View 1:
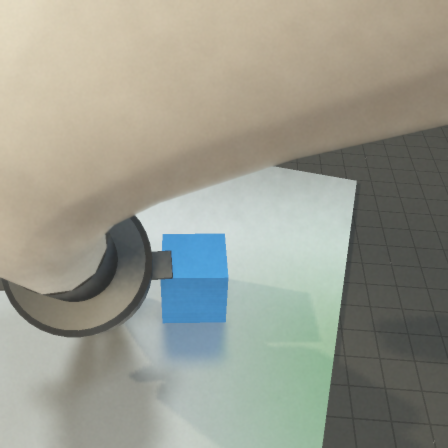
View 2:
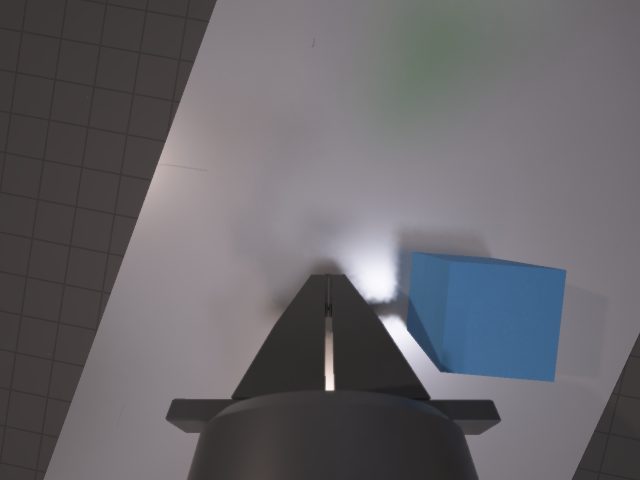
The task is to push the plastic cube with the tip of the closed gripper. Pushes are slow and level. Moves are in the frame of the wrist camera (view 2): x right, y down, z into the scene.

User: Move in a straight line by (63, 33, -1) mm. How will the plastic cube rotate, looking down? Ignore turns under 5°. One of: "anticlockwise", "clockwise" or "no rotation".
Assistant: anticlockwise

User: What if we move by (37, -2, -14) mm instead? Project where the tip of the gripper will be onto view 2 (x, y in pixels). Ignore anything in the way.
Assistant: (413, 282)
